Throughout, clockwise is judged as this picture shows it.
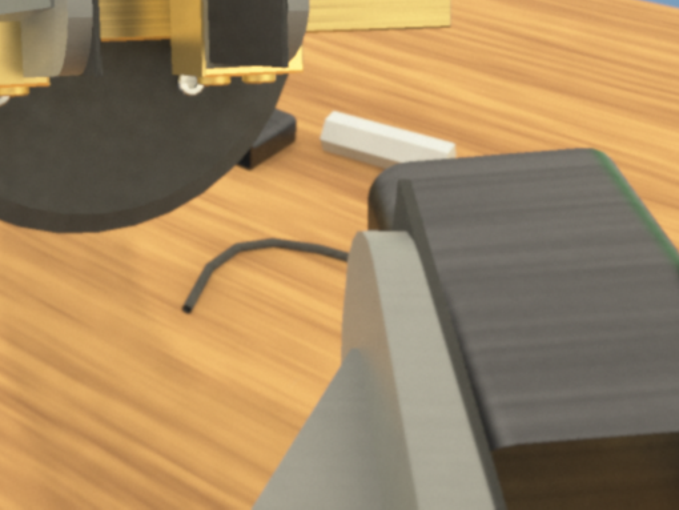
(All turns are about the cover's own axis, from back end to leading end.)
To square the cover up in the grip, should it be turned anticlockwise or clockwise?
Clockwise
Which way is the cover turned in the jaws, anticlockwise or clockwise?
Anticlockwise
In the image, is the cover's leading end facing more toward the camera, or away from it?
Away
